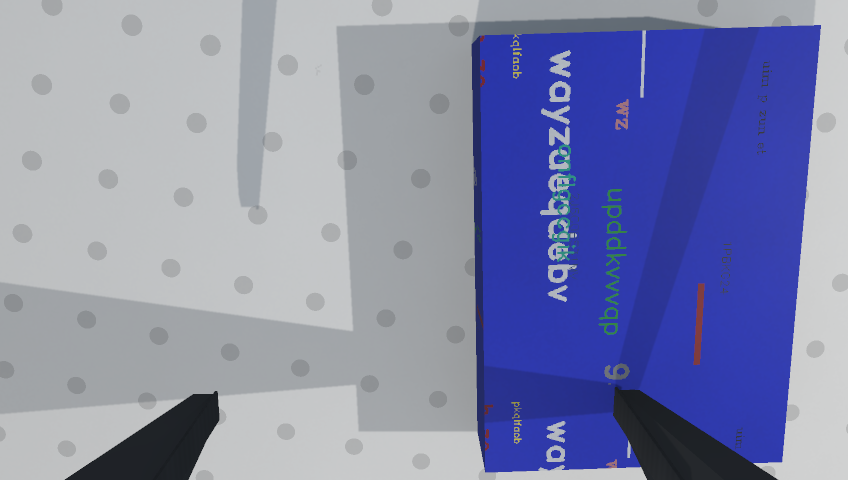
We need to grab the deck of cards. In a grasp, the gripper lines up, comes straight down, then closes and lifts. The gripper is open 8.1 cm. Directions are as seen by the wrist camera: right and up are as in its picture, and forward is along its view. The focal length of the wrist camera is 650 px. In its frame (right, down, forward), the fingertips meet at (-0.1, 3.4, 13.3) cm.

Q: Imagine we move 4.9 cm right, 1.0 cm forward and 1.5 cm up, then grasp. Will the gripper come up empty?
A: No.
